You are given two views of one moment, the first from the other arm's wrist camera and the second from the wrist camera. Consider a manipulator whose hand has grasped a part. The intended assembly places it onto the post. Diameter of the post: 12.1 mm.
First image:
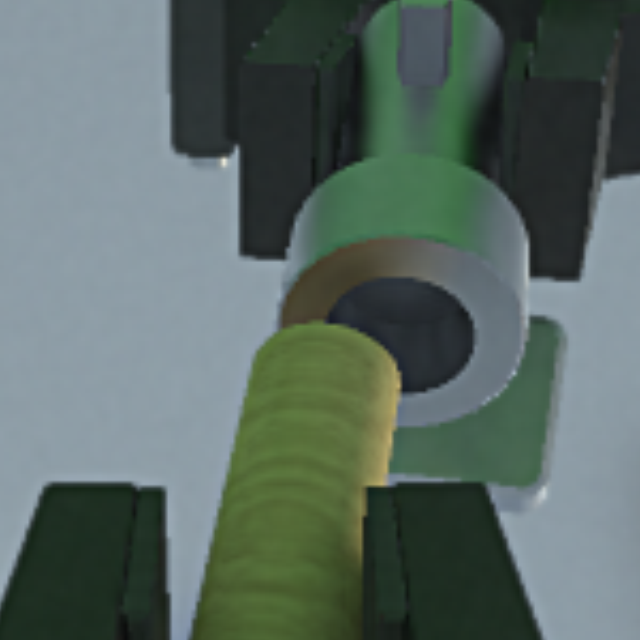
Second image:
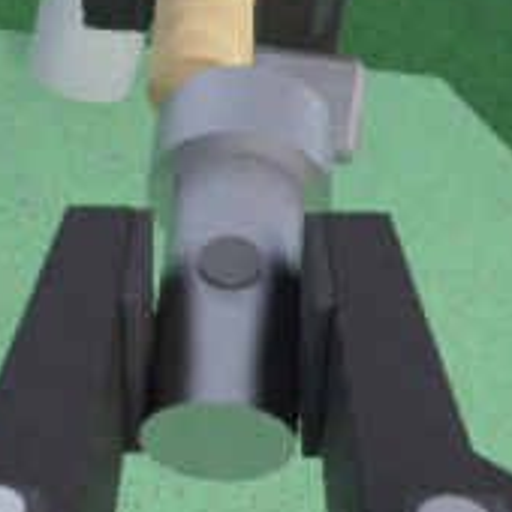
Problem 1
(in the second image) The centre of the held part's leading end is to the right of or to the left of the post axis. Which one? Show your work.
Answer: Leading end at [244, 131], post at [198, 96]
Gap along the axis ≈ 4.6 mm
Pushed straight on, it lands at [245, 102]
Its miss has a component of 47.1 px to the right
Scale that way ≈ 8.58 px/mm
Offset = 47.1 / 8.58 = 5.5 mm
So: right

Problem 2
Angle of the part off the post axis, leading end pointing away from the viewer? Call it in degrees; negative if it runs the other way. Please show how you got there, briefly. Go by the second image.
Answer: Leading end at [244, 131]
30 mm back along its center line: [226, 344]
If it were straight, that would be at [235, 353]
The difference has a component of 8.3 px toward the viewer
At about 5.32 px/mm, that's 8.3 / 5.32 = 1.6 mm
Its back end leans asin(1.6 / 30) = 3° that way, so its leading end points away from the viewer
So: 3

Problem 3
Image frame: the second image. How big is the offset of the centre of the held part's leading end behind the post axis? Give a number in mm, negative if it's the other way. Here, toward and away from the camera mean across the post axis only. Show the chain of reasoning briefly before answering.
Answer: Leading end at [244, 131], post at [198, 96]
Gap along the axis ≈ 4.6 mm
Pushed straight on, it lands at [245, 102]
Its miss has a component of 3.7 px away from the viewer
Scale that way ≈ 6.12 px/mm
Offset = 3.7 / 6.12 = 0.6 mm
So: 0.6

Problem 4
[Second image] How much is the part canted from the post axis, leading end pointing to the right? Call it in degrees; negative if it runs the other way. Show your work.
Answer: Leading end at [244, 131]
30 mm back along its center line: [226, 344]
If it were straight, that would be at [235, 353]
The difference has a component of 10.1 px to the left
At about 10.12 px/mm, that's 10.1 / 10.12 = 1.0 mm
Its back end leans asin(1.0 / 30) = 2° that way, so its leading end points to the right
So: 2
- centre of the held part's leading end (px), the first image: [399, 337]
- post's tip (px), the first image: [325, 379]
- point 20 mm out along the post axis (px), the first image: [355, 218]
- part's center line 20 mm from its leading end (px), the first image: [416, 191]
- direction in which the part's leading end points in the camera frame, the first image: [-0.13, 0.77, -0.63]
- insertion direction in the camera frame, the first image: [-0.16, 0.80, -0.58]
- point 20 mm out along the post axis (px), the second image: [188, 231]
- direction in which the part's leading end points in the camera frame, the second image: [0.06, -0.80, 0.60]
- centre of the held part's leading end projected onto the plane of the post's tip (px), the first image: [393, 377]
